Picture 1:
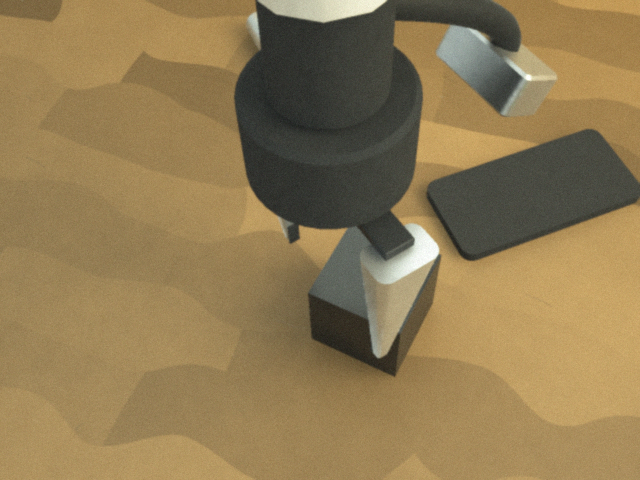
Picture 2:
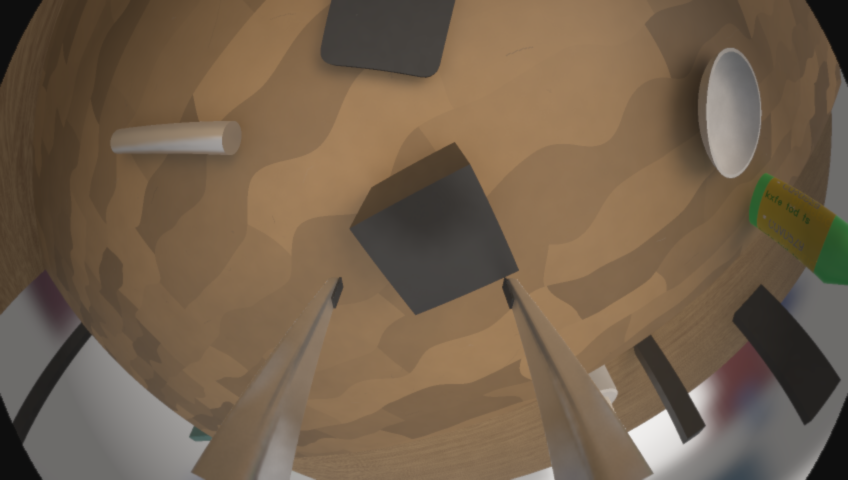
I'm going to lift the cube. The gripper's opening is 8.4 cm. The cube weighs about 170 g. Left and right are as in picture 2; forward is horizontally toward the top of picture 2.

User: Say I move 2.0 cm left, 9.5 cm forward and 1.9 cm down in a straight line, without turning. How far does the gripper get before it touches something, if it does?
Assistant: About 0.7 cm
